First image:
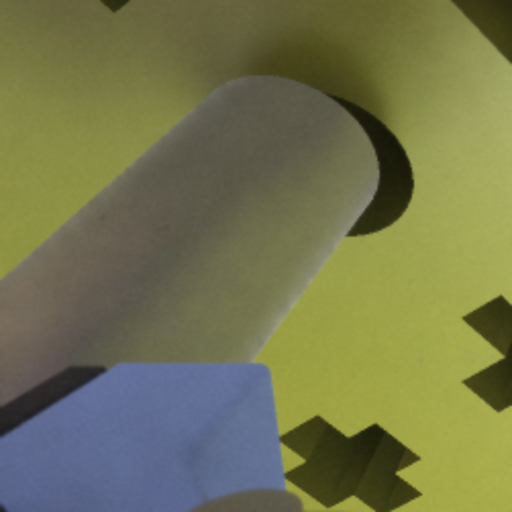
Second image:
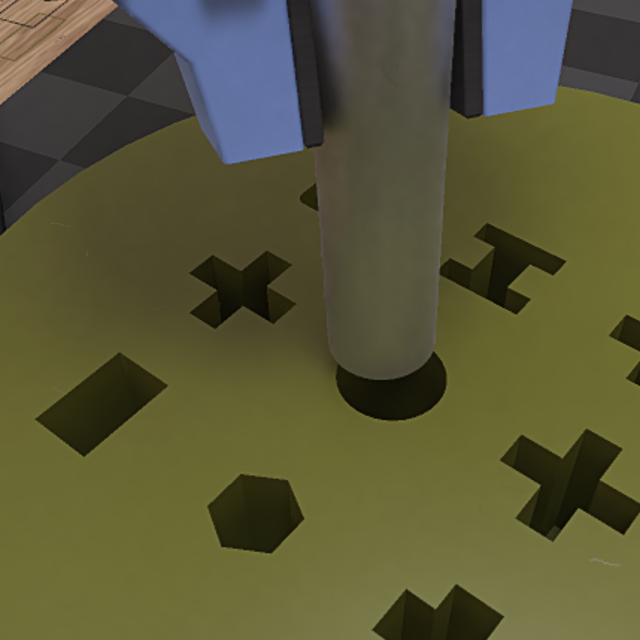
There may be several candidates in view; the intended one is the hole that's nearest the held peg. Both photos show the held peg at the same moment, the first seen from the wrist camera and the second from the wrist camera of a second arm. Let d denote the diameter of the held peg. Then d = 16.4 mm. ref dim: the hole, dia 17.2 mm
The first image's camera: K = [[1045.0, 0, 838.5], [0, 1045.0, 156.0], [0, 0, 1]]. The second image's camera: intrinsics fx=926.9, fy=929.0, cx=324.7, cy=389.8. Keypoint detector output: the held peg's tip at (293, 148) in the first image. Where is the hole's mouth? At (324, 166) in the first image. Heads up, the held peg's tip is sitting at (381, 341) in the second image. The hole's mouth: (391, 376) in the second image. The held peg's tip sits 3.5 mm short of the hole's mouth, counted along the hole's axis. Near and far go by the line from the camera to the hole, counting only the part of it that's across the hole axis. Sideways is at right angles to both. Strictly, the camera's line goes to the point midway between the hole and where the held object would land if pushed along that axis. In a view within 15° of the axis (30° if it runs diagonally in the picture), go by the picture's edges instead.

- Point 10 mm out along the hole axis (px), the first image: (277, 227)
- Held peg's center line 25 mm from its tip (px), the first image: (126, 332)
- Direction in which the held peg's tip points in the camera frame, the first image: [0.05, -0.54, 0.84]
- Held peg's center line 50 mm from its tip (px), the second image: (379, 44)
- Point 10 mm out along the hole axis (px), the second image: (393, 332)
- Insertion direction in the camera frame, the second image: [0.02, 0.64, 0.77]
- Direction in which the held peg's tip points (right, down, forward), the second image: [0.05, 0.63, 0.78]
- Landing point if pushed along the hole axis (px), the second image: (380, 357)
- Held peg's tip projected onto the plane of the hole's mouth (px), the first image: (310, 129)
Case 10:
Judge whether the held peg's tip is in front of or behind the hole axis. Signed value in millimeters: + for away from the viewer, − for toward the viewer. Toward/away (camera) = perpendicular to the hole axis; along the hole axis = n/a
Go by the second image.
3.9
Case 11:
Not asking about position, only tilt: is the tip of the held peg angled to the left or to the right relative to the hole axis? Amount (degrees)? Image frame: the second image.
Right, 2°
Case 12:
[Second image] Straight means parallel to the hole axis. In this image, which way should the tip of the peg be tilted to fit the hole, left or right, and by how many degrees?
Left, 2 degrees
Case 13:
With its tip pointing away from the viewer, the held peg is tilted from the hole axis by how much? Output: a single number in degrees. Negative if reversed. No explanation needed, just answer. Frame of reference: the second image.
1
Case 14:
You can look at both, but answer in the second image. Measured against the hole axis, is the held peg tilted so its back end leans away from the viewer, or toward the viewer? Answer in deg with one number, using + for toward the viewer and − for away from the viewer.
1
